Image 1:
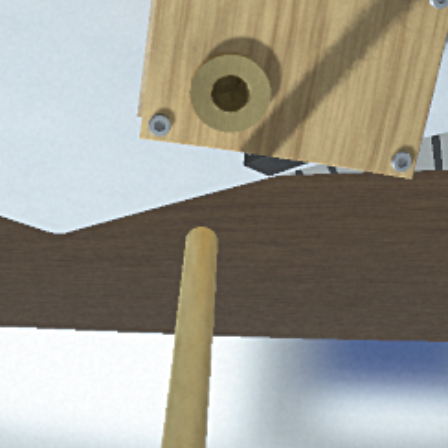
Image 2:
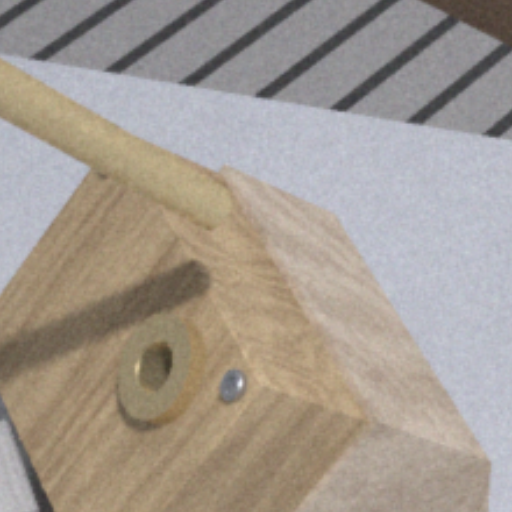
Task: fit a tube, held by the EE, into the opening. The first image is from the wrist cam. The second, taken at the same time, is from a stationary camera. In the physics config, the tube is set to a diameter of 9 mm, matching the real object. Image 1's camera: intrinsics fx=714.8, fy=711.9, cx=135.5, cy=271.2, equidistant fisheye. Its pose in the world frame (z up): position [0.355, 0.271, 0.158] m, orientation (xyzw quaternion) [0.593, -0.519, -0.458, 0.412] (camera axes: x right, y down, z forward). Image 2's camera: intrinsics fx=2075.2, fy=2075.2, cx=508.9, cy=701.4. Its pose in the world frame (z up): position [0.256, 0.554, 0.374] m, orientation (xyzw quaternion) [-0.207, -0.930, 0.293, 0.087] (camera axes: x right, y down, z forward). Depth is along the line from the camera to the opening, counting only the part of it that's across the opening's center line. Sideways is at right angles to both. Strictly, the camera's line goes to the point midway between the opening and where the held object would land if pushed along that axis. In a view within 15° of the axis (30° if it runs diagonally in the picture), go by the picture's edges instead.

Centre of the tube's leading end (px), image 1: [201, 240]
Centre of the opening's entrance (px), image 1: [230, 94]
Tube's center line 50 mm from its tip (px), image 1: [192, 354]
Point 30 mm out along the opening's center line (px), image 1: [240, 122]
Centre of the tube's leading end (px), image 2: [213, 208]
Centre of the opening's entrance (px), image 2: [153, 366]
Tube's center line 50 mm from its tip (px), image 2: [27, 103]
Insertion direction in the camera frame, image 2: [0.64, 0.14, 0.75]
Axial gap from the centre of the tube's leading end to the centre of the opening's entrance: 15.2 mm
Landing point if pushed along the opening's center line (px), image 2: [270, 232]
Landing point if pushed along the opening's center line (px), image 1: [200, 219]
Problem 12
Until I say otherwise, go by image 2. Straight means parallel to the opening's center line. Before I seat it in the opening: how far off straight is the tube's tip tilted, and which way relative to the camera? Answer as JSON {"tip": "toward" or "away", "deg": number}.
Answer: {"tip": "away", "deg": 6}
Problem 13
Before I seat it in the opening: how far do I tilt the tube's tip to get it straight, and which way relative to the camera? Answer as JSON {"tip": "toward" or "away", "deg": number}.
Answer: {"tip": "toward", "deg": 6}
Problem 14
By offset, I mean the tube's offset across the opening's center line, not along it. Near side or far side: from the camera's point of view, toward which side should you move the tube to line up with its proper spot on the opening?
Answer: Far side
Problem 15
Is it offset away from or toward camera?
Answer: Toward
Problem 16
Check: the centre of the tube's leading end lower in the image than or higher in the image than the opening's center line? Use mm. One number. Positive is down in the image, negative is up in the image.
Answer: -34.0
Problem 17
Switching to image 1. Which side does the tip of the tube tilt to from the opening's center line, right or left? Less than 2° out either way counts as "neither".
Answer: Right
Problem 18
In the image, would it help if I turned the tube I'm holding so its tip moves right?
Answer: No
